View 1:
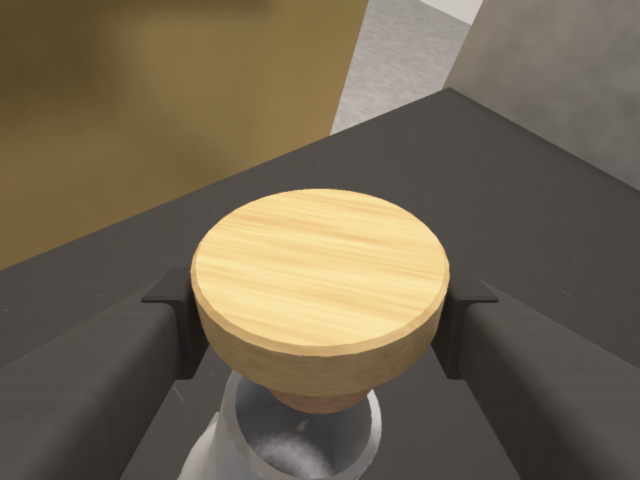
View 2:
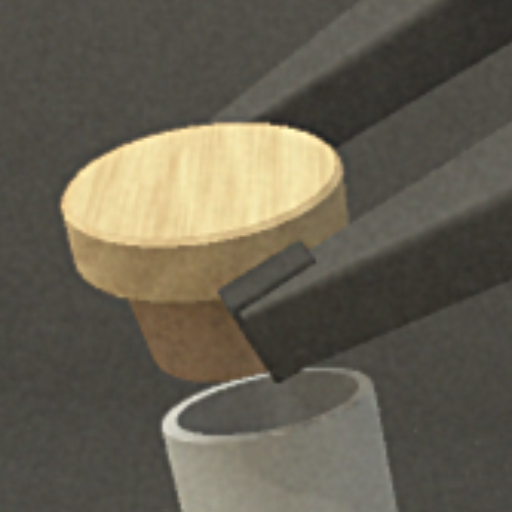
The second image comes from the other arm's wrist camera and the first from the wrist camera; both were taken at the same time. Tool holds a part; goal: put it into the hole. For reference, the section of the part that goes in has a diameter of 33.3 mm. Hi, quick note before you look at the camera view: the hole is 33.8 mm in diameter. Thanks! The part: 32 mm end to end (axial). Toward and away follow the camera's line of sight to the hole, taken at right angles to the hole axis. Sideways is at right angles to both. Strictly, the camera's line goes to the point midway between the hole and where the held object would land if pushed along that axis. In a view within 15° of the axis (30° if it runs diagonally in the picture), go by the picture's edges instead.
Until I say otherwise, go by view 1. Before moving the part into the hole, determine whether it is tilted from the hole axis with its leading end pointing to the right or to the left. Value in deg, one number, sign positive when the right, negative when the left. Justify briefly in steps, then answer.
Leading end at [320, 356]
30 mm back along its center line: [320, 255]
If it were straight, that would be at [364, 261]
The difference has a component of 41.9 px to the left
At about 5.35 px/mm, that's 41.9 / 5.35 = 7.8 mm
Its back end leans asin(7.8 / 30) = 15° that way, so its leading end points to the right
So: +15
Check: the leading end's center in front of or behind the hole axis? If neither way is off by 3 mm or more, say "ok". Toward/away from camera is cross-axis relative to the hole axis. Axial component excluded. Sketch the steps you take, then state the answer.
View 1: leading end at [320, 356], hole at [305, 403]
View 2: leading end at [230, 340], hole at [267, 401]
Let g be the gap along the axis, d the offset away from view 1's camera, and s the offset to the right in view 1
s ≈ -1.6 mm
In view 1 it looks 10.3 mm out along the axis: 0.55 g + 0.83 d + 0.01 s = 10.3
In view 2 it looks 12.1 mm out along the axis: 0.96 g + 0.05 d + 0.28 s = 12.1
Solving: g = 12.9 mm, d = 3.9 mm
So: behind
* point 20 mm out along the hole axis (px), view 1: [329, 353]
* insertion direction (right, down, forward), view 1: [-0.27, 0.77, 0.58]
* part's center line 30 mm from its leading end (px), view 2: [203, 185]
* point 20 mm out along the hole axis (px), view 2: [245, 295]
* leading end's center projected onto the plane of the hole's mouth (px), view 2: [245, 407]
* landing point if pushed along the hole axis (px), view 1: [305, 387]
